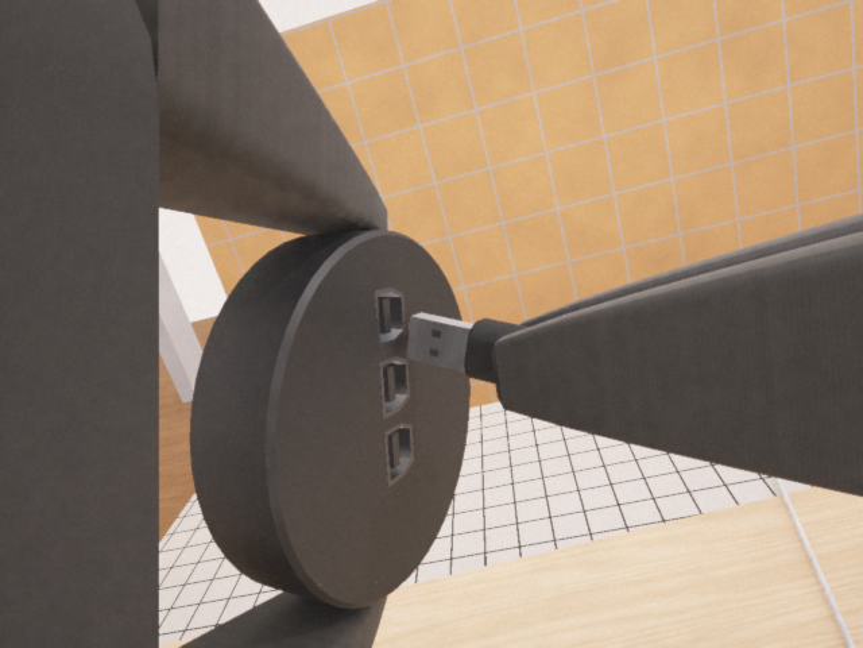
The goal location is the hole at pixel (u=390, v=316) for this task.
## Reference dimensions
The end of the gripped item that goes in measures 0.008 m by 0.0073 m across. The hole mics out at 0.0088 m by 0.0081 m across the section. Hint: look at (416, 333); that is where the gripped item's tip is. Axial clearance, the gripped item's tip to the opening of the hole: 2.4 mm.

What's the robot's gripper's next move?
Tilt the gripped item's tail end 10 degrees up in the image and 4 degrees towards the camera, pivoting on its tip. Shift the gripped item 3.1 mm up in the image and 5.4 mm towards the camera. Then push it straight in.
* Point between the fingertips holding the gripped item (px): (509, 361)
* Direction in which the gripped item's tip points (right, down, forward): [-0.90, -0.20, 0.39]
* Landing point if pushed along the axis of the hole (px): (405, 333)
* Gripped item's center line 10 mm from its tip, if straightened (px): (464, 334)
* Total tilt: 11 degrees
